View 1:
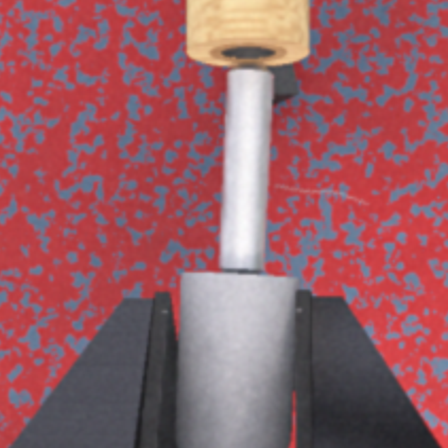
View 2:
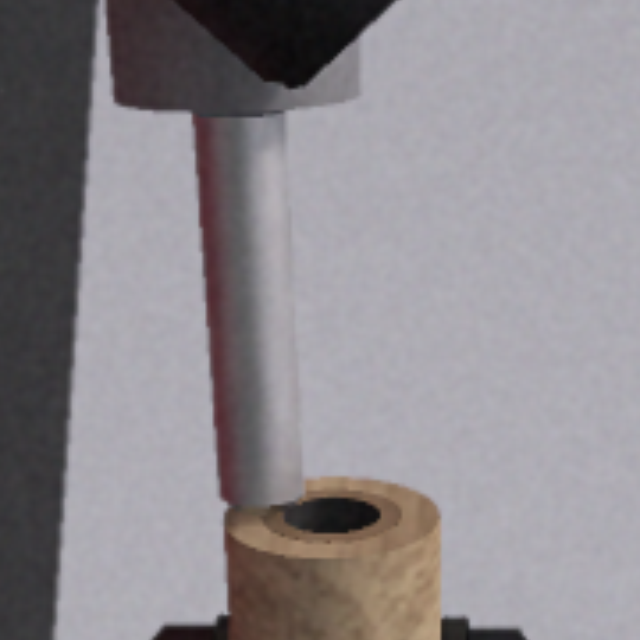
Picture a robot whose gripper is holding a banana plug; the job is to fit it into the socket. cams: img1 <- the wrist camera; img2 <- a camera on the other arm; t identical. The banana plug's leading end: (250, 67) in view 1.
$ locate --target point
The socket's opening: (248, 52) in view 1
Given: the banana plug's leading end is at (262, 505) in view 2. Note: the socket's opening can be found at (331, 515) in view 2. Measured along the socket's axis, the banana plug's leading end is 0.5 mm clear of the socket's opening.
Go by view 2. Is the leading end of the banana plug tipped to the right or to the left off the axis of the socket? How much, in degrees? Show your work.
Leading end at (262, 505)
10 mm back along its center line: (249, 288)
If it were straight, that would be at (252, 291)
The difference has a component of 2.9 px to the left
At about 22.67 px/mm, that's 2.9 / 22.67 = 0.1 mm
Its rear end leans asin(0.1 / 10) = 1° that way, so its leading end points to the right
=> 1° right

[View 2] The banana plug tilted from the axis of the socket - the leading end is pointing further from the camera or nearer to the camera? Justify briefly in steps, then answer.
If it were straight, the banana plug would be seen about 69° from end-on
It's seen about 72° from end-on
Its rear end leans 72 - 69 = 3° further from the camera, so its leading end points nearer to the camera
=> Nearer
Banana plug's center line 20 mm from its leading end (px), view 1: (239, 298)
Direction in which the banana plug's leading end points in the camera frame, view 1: [0.05, -0.99, -0.10]
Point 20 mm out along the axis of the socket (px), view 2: (319, 63)
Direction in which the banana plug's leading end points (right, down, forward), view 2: [0.02, 0.89, 0.46]
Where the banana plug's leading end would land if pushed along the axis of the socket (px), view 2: (263, 515)
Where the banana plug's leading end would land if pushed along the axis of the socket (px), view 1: (250, 61)

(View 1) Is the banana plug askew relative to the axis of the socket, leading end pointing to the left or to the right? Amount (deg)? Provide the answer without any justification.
3° right
